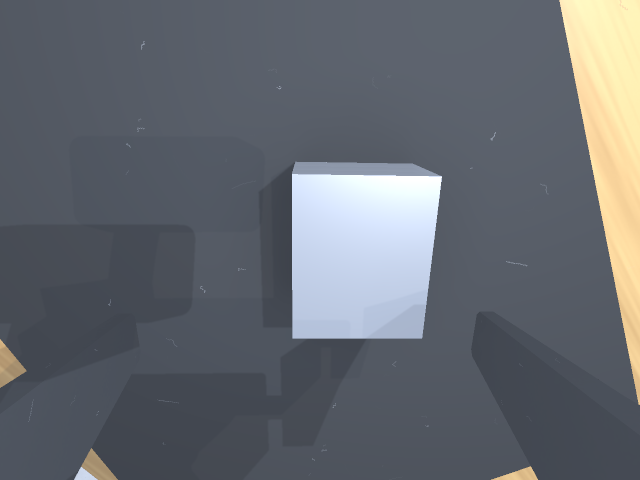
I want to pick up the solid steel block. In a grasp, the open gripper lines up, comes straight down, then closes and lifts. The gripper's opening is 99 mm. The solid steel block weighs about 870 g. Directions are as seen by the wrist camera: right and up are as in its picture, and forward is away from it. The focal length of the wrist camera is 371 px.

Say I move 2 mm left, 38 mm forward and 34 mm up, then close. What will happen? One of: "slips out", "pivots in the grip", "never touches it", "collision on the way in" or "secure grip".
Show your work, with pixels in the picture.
Open fingertips: [181, 224] and [430, 224]
Their height above the table: 16 mm
Way in: clear.
The fingers overlap it by 20 mm from their tips.
Width at the pads: 49 mm
Once gripped, the pads press on it head-on.
Weight: about 870 g
Center of mass: [356, 246], 8 mm horizontally from the middle of where it's gripped
The pads can hold that.
Answer: secure grip

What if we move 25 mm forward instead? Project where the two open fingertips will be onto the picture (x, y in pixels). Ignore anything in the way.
[172, 316] and [445, 314]

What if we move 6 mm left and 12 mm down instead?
[118, 374] and [455, 371]

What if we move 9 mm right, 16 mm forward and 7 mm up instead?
[187, 301] and [479, 300]

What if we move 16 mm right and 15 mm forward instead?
[206, 322] and [501, 321]

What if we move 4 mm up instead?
[137, 321] and [473, 318]
